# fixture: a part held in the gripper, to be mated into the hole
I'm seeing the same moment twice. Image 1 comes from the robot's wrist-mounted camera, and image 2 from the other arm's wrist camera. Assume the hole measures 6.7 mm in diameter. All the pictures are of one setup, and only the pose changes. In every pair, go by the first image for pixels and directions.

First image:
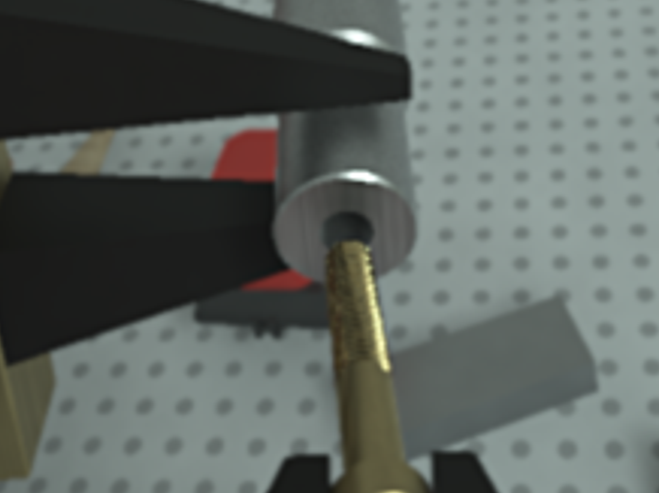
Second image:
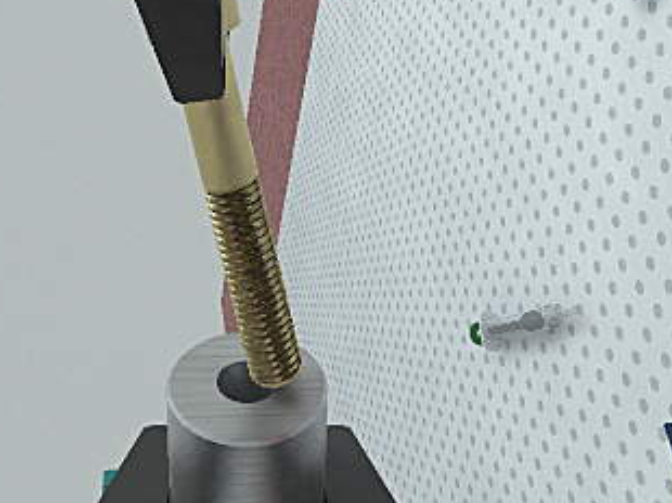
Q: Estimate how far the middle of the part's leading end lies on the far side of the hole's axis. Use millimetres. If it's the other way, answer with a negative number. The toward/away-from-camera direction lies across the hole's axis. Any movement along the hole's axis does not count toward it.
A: 3

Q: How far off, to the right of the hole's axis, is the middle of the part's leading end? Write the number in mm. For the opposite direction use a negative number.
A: 0
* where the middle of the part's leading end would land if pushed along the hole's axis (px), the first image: (347, 253)
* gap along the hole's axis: 1 mm

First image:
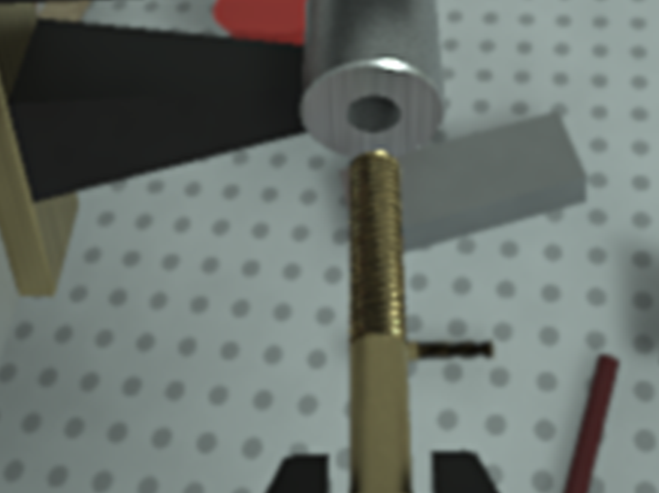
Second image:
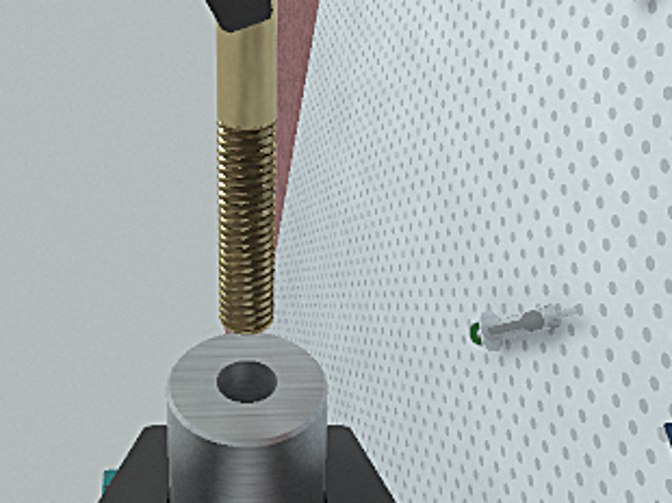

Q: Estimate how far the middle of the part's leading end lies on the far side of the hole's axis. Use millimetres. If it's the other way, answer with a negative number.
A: 0

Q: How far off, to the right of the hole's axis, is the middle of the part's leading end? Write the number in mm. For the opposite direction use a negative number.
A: 0
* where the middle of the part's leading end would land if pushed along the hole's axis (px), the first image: (373, 114)
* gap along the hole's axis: 8 mm
